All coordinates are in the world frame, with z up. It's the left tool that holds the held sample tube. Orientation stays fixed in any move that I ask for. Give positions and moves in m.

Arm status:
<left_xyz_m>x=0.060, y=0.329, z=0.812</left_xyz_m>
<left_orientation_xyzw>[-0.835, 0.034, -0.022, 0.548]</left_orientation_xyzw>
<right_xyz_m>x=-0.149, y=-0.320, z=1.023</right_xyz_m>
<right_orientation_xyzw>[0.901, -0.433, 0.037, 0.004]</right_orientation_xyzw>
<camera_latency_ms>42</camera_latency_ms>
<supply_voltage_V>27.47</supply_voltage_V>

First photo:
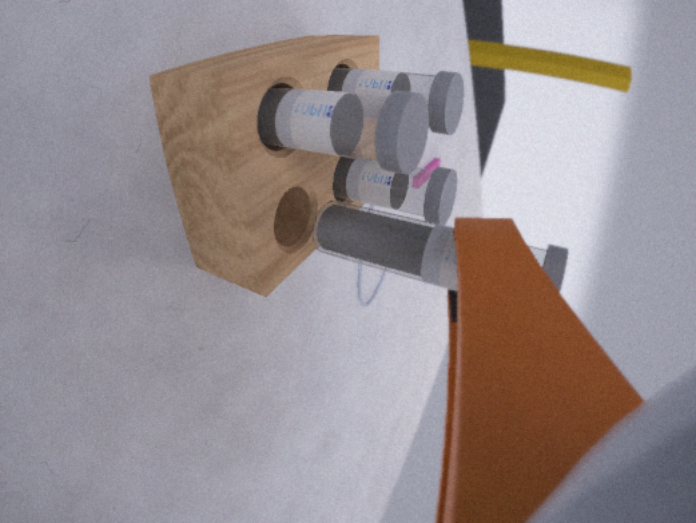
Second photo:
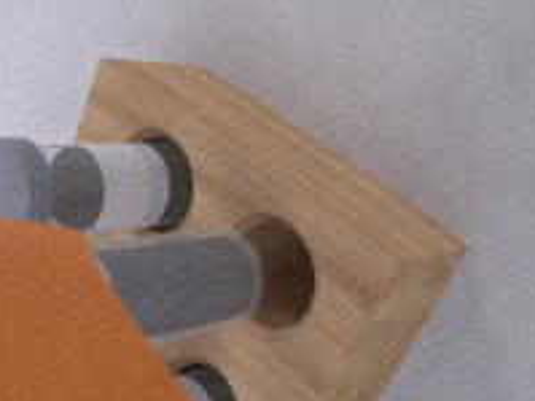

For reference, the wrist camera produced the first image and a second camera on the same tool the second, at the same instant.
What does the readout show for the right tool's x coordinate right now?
-0.149 m
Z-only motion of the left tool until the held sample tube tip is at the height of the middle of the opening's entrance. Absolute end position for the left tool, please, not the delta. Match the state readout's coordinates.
x=0.060, y=0.329, z=0.802
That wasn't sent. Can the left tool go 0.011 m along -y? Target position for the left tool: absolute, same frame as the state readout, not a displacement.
x=0.060, y=0.318, z=0.812
